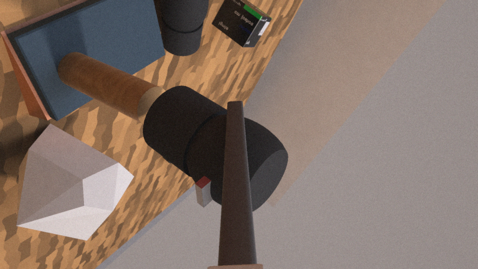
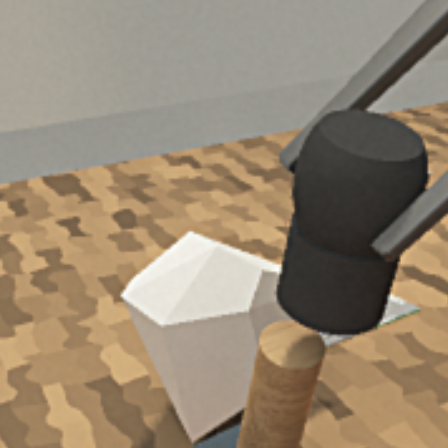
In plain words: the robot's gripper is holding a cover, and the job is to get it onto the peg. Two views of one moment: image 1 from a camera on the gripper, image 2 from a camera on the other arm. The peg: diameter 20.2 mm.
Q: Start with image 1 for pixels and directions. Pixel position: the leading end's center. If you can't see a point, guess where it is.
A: (171, 118)

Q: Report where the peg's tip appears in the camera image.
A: (153, 106)

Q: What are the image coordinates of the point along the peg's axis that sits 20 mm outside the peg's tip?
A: (182, 120)

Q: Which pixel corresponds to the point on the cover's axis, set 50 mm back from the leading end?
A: (258, 176)

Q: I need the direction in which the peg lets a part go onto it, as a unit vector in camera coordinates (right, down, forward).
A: [-0.80, -0.36, 0.48]

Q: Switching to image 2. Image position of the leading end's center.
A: (330, 301)

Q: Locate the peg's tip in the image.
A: (292, 344)

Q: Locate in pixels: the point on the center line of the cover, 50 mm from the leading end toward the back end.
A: (368, 148)

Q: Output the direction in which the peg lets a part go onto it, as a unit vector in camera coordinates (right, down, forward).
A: [-0.21, 0.75, 0.62]

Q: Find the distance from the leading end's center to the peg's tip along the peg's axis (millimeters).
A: 19.4 mm

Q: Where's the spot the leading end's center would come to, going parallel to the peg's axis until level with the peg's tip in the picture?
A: (317, 348)

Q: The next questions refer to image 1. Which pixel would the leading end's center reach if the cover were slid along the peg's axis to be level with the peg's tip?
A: (142, 104)

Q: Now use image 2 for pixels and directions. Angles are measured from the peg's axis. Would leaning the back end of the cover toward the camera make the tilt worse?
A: No

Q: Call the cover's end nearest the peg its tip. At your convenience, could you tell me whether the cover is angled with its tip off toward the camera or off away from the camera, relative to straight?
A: Toward

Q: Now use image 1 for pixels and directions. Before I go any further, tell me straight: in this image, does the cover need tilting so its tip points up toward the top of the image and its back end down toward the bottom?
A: No

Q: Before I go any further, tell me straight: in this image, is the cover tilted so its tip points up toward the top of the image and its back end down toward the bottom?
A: Yes
